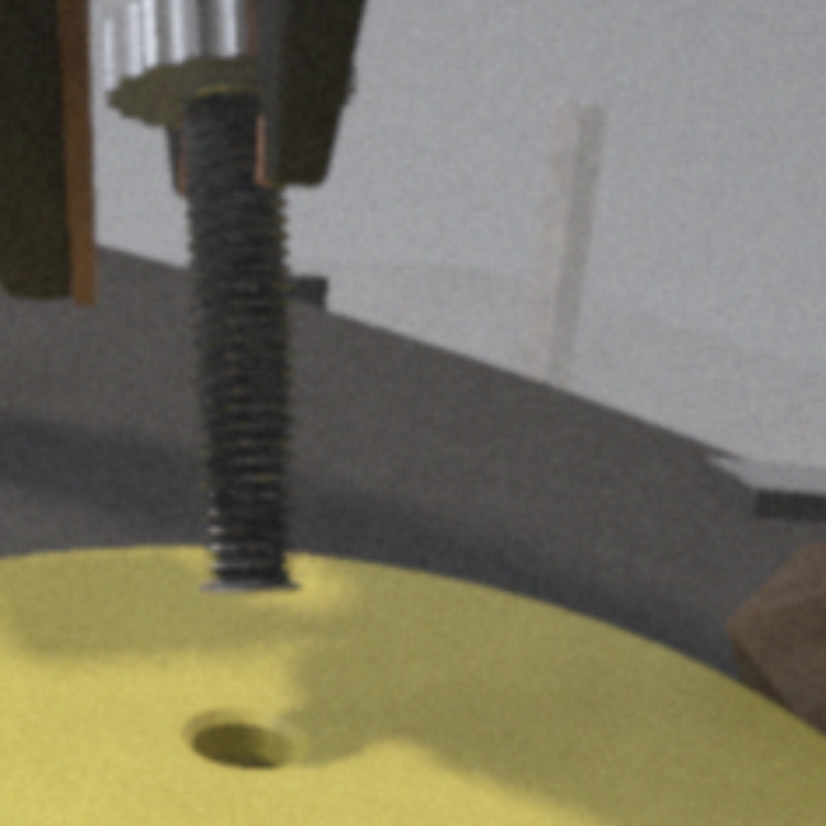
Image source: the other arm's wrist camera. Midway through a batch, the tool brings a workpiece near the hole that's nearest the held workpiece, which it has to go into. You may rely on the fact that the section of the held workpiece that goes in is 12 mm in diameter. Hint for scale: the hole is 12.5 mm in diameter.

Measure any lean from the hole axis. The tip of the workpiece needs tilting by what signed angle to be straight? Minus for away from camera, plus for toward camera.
-19°

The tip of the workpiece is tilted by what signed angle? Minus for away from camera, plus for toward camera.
+19°

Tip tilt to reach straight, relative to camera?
19° away from the camera.

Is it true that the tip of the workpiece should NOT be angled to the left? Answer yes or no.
no

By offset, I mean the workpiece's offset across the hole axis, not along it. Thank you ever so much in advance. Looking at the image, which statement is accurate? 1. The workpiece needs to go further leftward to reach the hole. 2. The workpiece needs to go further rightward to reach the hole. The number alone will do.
2

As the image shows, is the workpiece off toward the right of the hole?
No
